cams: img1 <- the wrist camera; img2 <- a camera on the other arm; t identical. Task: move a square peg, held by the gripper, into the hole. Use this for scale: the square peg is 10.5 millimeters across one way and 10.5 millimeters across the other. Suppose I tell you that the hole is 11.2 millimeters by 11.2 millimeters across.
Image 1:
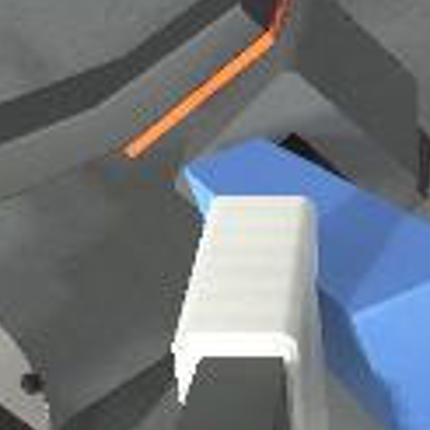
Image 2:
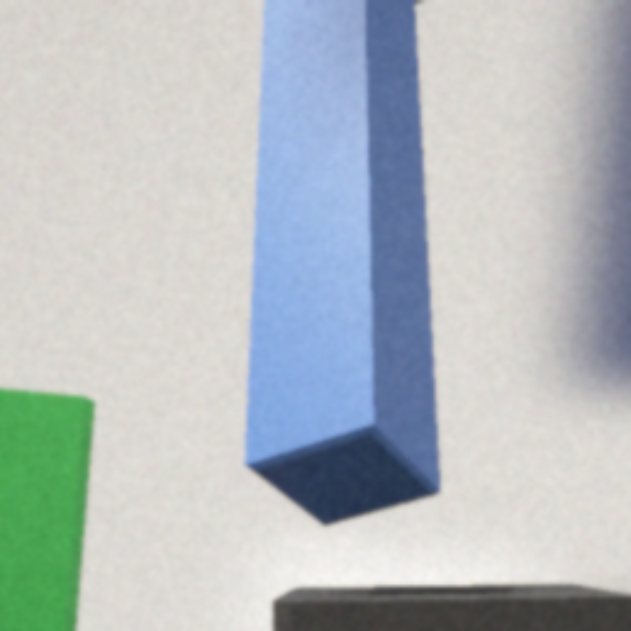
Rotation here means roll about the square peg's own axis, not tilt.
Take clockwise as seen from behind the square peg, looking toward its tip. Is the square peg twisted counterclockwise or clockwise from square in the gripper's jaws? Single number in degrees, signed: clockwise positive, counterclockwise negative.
-19

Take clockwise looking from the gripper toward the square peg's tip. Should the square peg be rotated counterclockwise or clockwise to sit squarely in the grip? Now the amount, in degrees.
19 deg clockwise

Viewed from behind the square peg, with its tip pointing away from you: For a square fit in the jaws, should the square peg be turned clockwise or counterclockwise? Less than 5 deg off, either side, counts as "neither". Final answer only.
clockwise

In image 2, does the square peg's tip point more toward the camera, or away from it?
toward
